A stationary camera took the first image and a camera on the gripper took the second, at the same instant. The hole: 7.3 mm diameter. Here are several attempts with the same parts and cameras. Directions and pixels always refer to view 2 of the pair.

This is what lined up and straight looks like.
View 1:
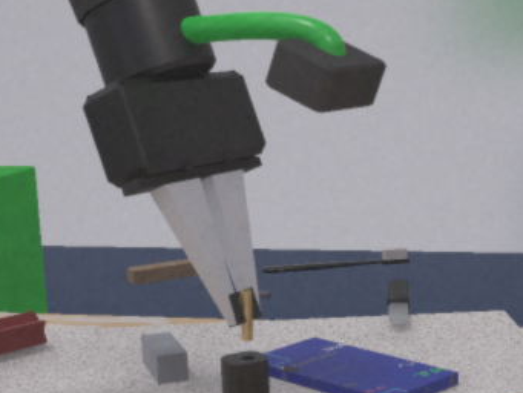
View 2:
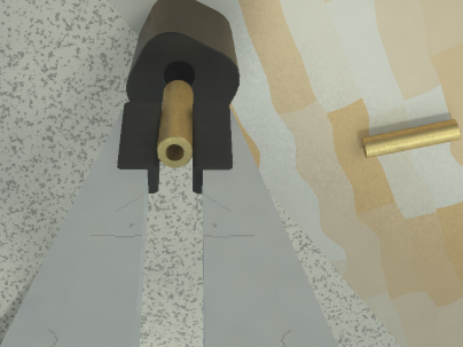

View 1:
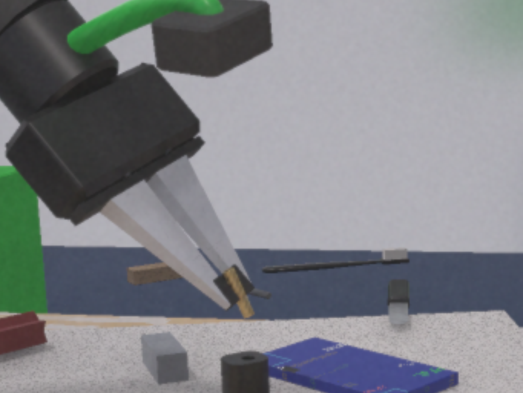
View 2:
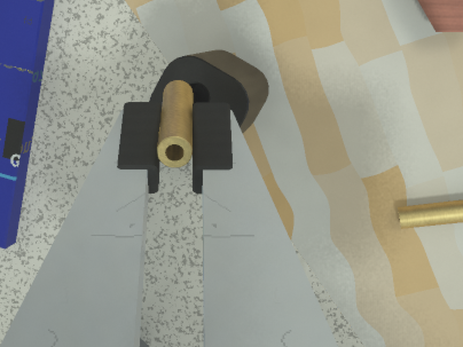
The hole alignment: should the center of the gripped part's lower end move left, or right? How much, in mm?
3 mm left

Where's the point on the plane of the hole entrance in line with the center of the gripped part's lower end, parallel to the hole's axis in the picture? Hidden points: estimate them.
(205, 83)

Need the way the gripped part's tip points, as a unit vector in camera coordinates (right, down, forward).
[0.00, -0.39, 0.92]

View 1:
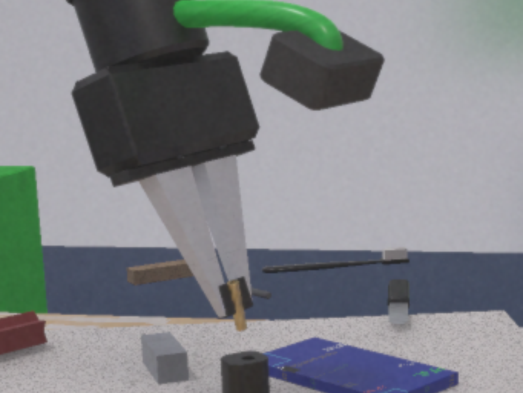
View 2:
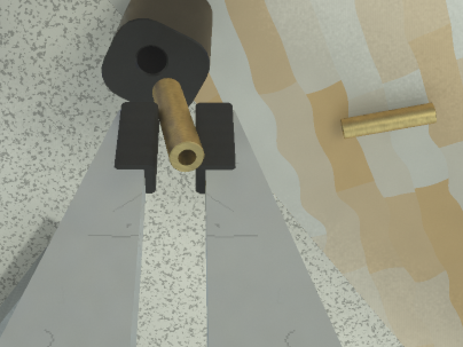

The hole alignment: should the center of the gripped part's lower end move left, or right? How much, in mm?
5 mm left

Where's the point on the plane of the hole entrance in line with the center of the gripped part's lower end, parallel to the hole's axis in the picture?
(173, 59)

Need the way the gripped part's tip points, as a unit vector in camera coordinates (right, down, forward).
[-0.17, -0.44, 0.88]

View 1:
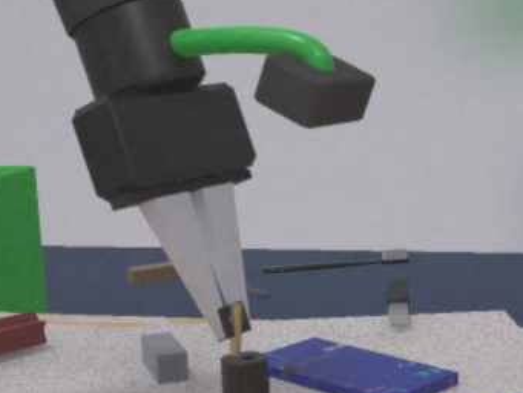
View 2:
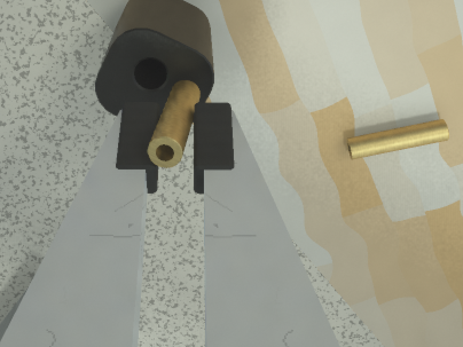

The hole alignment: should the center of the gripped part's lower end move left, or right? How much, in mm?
8 mm left

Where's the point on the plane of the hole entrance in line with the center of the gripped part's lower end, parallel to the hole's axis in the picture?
(185, 87)

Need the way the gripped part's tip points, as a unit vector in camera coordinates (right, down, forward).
[0.12, -0.39, 0.91]

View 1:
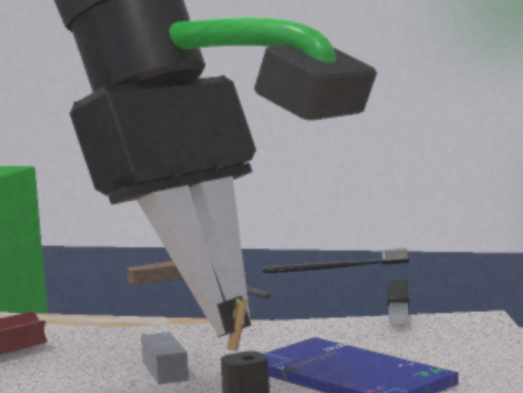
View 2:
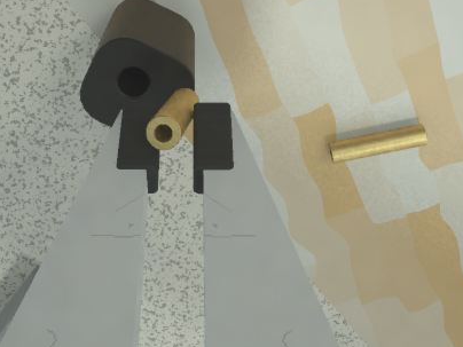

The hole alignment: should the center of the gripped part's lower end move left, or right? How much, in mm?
12 mm left

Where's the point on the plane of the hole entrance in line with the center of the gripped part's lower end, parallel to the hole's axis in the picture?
(185, 88)

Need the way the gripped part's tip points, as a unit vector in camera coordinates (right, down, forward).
[0.12, -0.20, 0.97]
